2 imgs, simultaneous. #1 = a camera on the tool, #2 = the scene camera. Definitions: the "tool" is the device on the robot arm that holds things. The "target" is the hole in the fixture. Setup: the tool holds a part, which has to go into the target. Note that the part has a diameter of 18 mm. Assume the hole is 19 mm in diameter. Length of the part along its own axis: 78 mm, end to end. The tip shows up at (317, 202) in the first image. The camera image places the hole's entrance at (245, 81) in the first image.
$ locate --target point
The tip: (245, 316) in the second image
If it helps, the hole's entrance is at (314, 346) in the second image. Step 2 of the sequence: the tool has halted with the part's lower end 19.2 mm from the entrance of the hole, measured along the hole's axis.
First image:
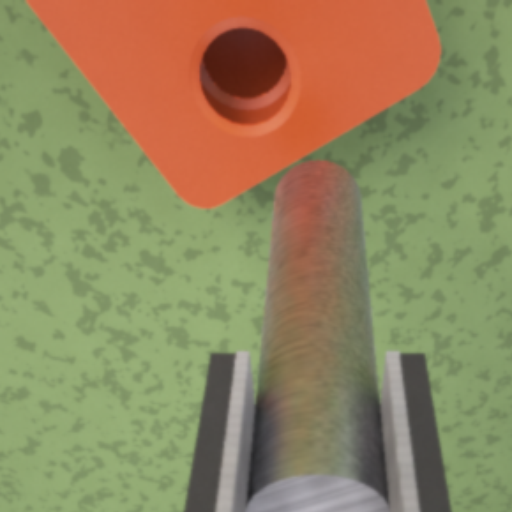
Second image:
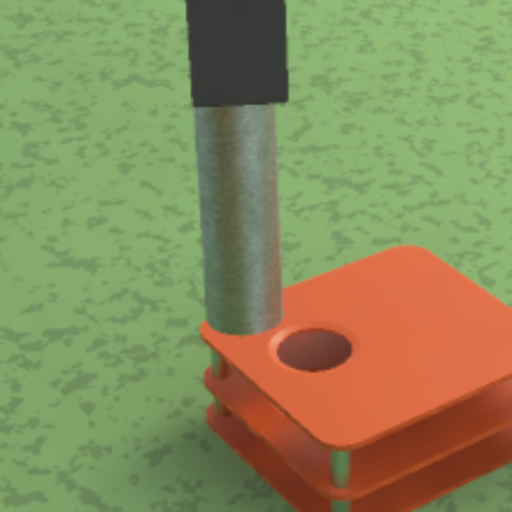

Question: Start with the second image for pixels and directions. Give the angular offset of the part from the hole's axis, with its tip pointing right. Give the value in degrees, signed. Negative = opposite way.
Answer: 0
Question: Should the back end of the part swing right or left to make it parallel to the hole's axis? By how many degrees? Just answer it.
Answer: 0°
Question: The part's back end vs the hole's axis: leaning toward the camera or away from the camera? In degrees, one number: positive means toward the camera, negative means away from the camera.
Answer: -5
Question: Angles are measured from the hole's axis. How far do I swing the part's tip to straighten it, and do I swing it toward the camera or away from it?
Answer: 5°, away from the camera
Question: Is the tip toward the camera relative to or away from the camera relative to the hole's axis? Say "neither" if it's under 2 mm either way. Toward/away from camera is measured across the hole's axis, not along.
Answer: toward
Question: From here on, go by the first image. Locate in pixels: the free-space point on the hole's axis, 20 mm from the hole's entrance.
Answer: (246, 121)
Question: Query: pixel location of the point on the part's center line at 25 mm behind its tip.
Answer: (317, 273)
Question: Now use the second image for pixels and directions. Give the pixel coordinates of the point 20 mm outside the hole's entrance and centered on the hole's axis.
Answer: (312, 279)
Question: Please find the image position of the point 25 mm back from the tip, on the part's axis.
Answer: (240, 221)
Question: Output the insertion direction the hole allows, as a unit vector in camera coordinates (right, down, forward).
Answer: [-0.03, 0.87, 0.49]
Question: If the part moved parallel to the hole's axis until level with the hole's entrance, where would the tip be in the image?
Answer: (248, 383)
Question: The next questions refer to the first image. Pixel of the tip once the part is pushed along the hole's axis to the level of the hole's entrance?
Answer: (310, 159)
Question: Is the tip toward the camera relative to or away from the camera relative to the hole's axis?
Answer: away
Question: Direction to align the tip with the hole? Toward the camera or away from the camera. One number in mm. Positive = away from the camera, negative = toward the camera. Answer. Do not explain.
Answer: -18.0
